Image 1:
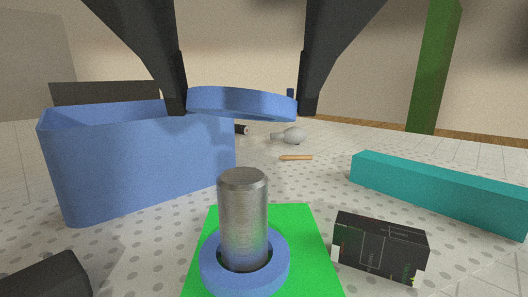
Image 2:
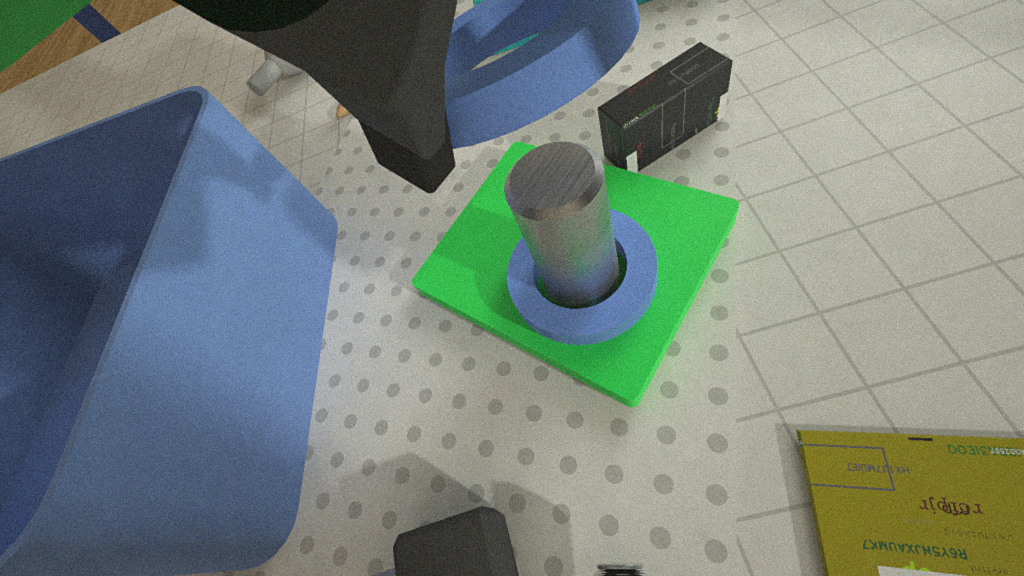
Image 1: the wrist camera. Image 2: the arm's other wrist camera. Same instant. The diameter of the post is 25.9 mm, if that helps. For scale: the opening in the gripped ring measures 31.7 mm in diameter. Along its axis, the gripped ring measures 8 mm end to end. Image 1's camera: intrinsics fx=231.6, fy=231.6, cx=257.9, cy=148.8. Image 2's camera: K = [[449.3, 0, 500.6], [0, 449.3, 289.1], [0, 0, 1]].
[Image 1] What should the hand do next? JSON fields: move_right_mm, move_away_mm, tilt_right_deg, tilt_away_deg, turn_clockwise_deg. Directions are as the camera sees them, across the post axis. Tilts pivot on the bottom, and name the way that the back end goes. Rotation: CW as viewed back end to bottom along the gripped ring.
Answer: {"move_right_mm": -0.6, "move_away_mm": -2.6, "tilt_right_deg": -7, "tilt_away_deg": -14, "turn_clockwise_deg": 0}
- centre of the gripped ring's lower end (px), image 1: (241, 116)
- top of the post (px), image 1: (242, 175)
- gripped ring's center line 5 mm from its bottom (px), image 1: (242, 105)
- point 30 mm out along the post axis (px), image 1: (240, 114)
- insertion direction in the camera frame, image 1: [0.01, 0.95, 0.31]
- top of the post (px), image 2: (551, 174)
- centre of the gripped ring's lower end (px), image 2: (512, 71)
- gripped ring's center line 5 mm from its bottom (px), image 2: (502, 47)
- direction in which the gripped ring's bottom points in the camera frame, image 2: [0.42, 0.63, 0.66]
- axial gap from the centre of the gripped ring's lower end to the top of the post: 2.88 cm
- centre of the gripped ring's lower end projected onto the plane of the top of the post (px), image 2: (543, 170)
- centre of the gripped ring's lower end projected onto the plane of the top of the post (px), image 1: (243, 172)
